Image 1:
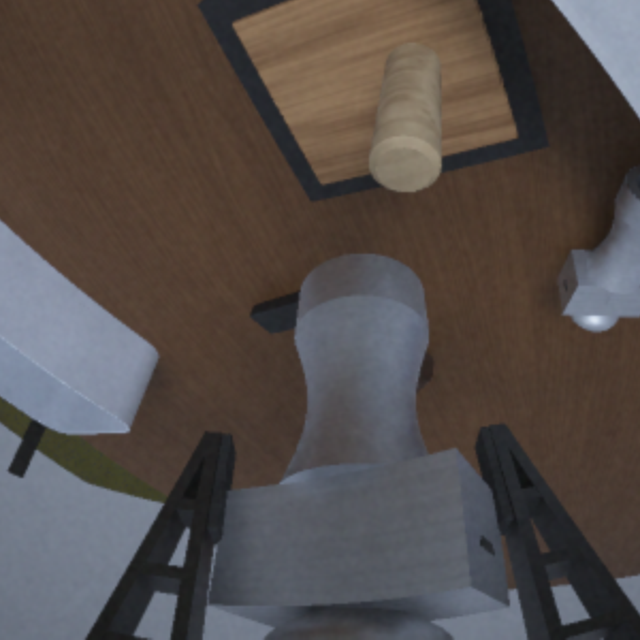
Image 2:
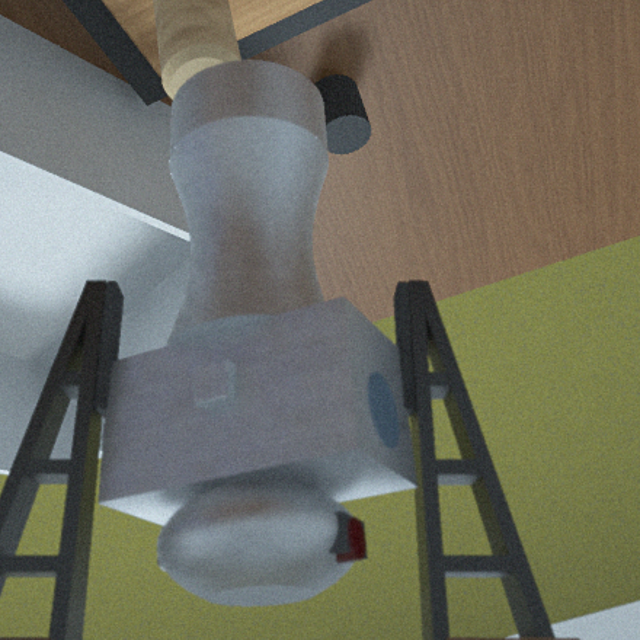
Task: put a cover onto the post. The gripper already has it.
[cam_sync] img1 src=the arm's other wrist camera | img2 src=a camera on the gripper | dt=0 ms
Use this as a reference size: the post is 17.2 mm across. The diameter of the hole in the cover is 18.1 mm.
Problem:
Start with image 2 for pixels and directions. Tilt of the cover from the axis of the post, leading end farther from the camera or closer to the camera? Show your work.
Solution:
If it were straight, the cover would be seen about 42° from end-on
It's seen about 50° from end-on
Its back end leans 50 - 42 = 8° farther from the camera, so its leading end points closer to the camera
Final answer: closer
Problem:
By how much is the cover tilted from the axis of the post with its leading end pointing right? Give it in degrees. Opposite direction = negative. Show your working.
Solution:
Leading end at (248, 111)
50 mm back along its center line: (255, 377)
If it were straight, that would be at (297, 350)
The difference has a component of 46.3 px left
At about 7.06 px/mm, that's 46.3 / 7.06 = 6.6 mm
Its back end leans asin(6.6 / 50) = 8° that way, so its leading end points right
Final answer: +8
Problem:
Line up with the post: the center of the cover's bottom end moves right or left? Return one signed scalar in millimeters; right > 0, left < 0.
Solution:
-7.3
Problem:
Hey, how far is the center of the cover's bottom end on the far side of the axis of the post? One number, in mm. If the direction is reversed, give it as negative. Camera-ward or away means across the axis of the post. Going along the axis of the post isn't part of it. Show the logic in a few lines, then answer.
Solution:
Image 2: leading end at (248, 111), post at (204, 83)
Image 1: leading end at (361, 298), post at (404, 170)
Let g be the gap along the axis, d the offset away from image 2's camera, and s the offset to the right in image 2
s ≈ 7.3 mm
In image 2 it looks 6.0 mm out along the axis: 0.64 g + 0.77 d - 0.02 s = 6.0
In image 1 it looks 28.5 mm out along the axis: 0.64 g - 0.77 d + 0.06 s = 28.5
Solving: g = 26.7 mm, d = -14.2 mm
Final answer: -14.2
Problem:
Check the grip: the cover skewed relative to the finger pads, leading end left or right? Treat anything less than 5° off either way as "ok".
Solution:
ok
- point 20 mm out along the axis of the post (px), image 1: (398, 232)
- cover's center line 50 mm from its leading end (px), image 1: (360, 517)
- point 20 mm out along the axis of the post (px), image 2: (214, 149)
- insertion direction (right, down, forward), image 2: [-0.17, -0.74, 0.65]
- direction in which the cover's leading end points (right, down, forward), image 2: [-0.05, -0.84, 0.54]
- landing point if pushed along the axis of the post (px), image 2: (229, 21)
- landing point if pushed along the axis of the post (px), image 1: (375, 213)
